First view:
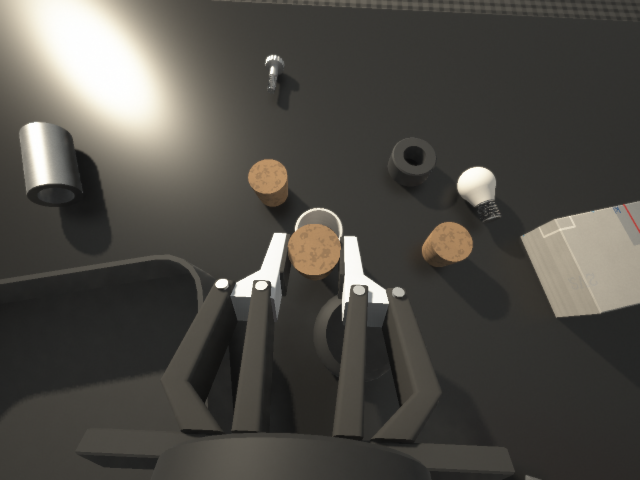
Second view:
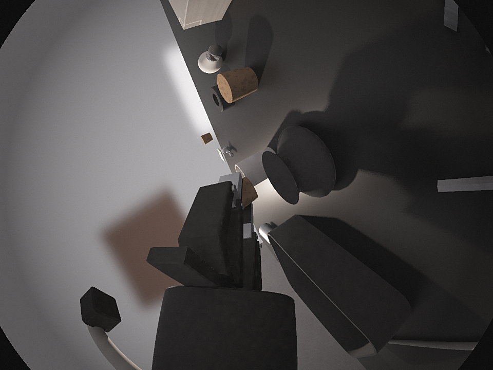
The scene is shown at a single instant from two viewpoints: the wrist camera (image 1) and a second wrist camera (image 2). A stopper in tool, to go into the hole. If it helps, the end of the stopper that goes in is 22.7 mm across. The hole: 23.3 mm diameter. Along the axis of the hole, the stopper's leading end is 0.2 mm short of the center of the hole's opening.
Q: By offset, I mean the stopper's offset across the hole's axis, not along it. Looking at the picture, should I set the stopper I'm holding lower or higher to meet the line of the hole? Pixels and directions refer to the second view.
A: higher

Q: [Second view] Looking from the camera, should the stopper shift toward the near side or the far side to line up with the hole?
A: Far side

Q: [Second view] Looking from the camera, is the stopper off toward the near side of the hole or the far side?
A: Near side
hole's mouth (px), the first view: (318, 229)
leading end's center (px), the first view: (315, 261)
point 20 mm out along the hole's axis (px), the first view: (318, 215)
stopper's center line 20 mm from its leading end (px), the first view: (314, 250)
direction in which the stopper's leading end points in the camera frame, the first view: [-0.01, 0.31, 0.95]
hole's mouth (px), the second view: (241, 177)
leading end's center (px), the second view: (251, 187)
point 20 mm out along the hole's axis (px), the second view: (222, 188)
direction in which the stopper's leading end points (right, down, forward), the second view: [0.85, -0.50, 0.18]
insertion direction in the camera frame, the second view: [0.85, -0.50, 0.18]
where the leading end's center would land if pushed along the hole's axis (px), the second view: (251, 187)
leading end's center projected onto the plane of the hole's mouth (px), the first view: (315, 261)
